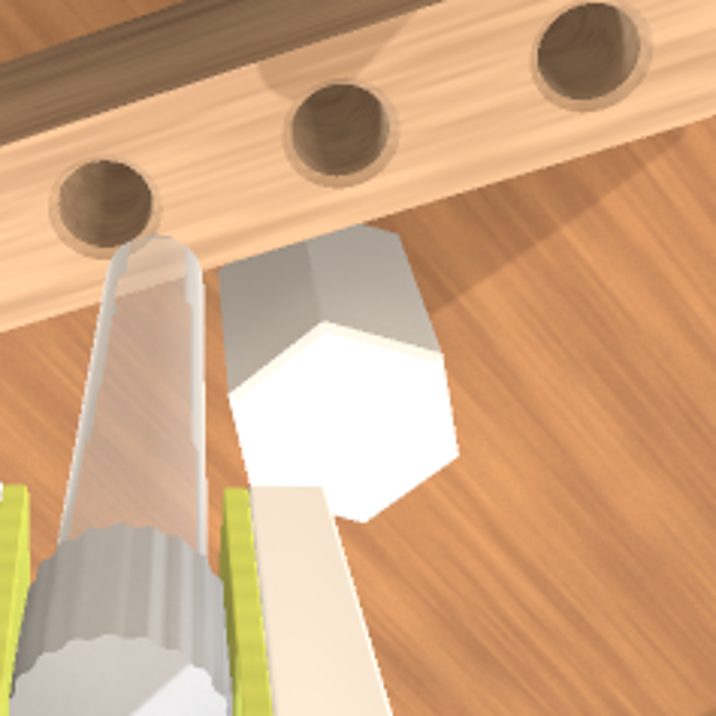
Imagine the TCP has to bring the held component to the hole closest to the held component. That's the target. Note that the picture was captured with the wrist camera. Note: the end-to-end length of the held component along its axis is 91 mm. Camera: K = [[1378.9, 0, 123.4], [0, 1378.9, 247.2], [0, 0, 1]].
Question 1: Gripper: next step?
Swing the held component's tail end 6.9° farther from the camera, pivoting on its tip. Shift the held component 7.2 mm left. Then push it straight in.

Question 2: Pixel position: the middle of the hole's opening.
(105, 208)

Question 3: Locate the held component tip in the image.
(154, 278)

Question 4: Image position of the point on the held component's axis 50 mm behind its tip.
(140, 455)

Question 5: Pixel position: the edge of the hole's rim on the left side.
(57, 206)

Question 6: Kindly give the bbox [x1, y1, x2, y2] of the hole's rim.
[57, 164, 152, 251]

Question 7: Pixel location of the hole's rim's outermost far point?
(103, 251)

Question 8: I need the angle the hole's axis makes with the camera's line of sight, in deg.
24.0°

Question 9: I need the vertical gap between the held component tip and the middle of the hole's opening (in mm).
21.7 mm

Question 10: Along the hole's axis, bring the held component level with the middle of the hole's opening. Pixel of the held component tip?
(155, 210)

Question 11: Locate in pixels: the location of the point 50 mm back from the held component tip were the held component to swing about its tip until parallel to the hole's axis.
(152, 510)

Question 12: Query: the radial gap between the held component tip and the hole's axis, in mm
7.2 mm

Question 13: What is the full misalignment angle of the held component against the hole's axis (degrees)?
7.1°
